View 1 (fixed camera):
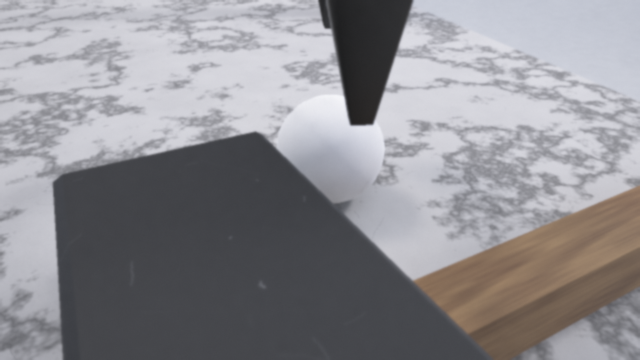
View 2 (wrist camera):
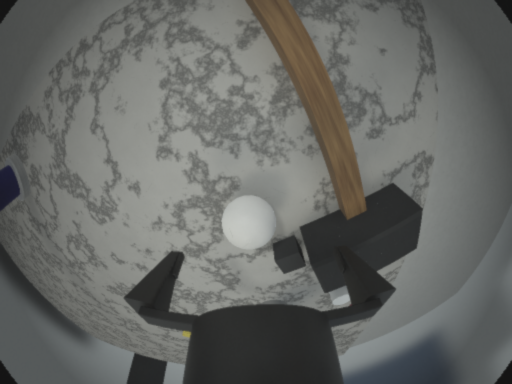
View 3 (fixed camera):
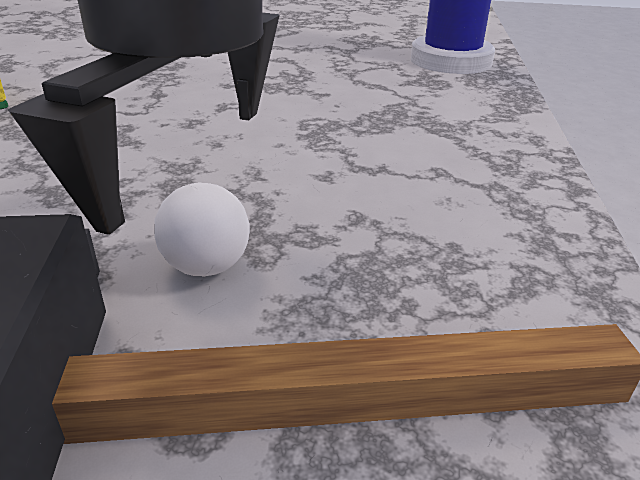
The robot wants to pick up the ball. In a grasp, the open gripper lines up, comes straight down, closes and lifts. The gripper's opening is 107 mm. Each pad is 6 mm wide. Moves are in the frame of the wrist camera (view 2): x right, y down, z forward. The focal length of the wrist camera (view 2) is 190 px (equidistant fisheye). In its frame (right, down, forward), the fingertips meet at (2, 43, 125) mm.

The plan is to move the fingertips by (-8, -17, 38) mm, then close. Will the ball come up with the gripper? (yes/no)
yes
